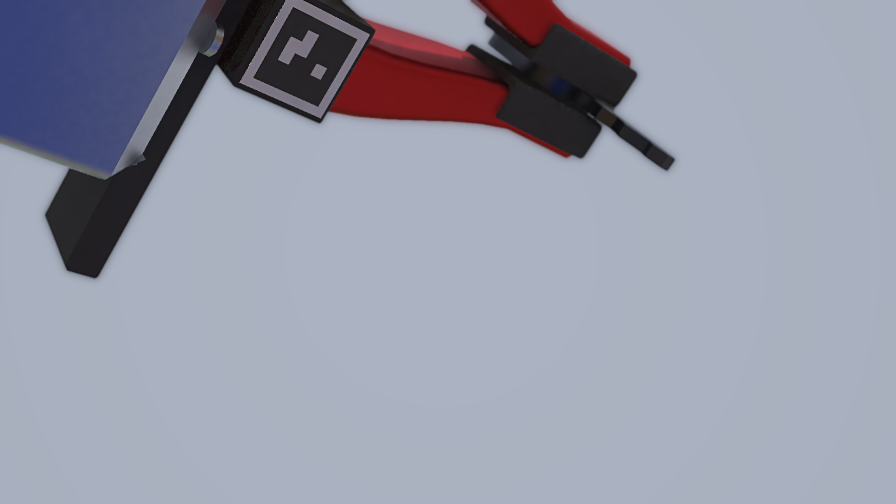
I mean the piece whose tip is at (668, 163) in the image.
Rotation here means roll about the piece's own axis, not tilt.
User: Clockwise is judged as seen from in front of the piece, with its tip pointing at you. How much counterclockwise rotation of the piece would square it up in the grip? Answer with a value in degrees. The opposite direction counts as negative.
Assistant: 1
